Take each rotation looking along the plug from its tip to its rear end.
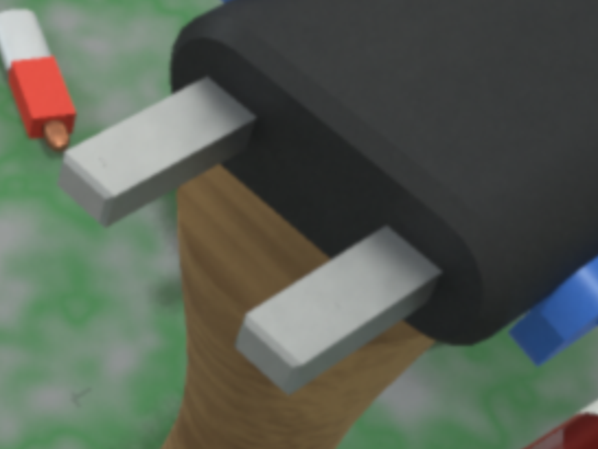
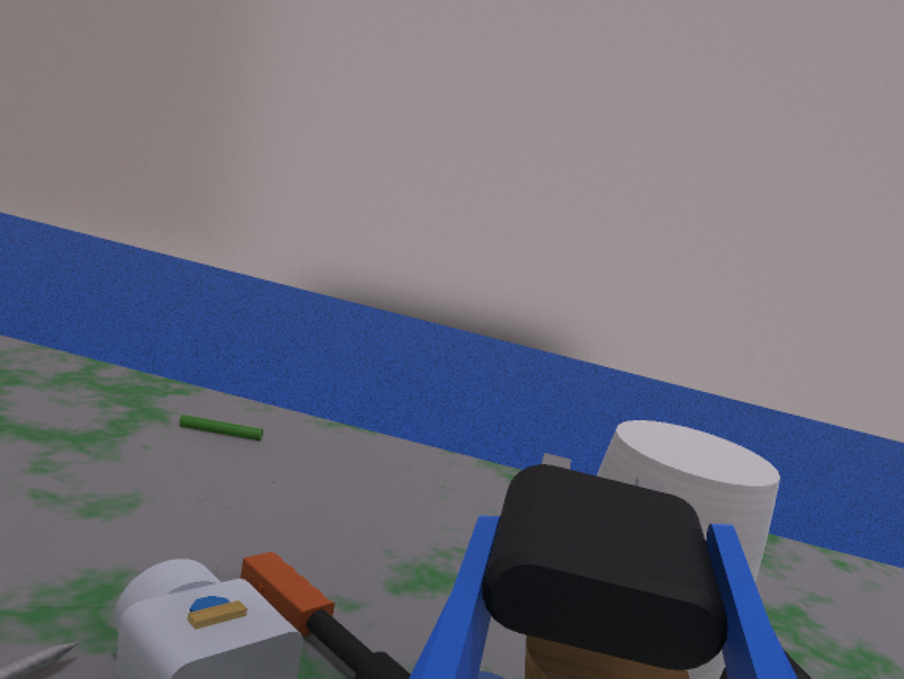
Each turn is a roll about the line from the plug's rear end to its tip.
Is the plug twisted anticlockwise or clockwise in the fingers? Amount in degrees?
13.3° anticlockwise
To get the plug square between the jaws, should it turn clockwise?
Yes
